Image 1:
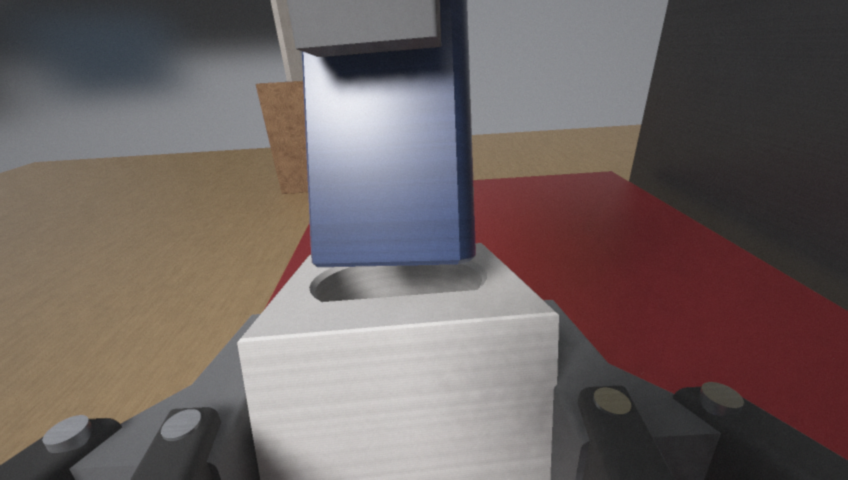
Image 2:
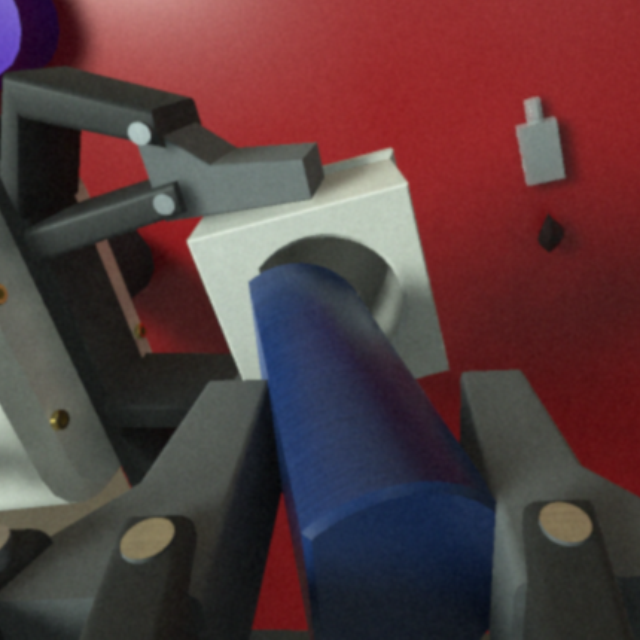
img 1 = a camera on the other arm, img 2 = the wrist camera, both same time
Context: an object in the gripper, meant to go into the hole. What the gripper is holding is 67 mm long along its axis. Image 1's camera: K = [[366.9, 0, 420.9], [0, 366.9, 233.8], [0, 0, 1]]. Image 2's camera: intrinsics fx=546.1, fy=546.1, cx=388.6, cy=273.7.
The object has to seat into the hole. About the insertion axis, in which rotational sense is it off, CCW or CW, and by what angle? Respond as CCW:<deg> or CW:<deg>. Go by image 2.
CW:11

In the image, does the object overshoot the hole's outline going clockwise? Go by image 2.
Yes.

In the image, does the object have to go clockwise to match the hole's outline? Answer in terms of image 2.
No.

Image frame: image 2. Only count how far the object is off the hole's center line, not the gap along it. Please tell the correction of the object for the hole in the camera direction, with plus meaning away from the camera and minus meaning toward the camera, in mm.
-1.5 mm

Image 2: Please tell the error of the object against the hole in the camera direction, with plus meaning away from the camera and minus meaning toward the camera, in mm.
+1.5 mm

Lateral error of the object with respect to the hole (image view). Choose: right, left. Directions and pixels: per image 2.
Left

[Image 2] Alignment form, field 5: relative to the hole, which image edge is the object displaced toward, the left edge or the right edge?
Left edge

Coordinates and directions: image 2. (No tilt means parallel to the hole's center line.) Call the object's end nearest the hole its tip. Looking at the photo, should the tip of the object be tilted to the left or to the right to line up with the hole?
To the right.

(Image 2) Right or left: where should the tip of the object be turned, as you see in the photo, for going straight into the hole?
right
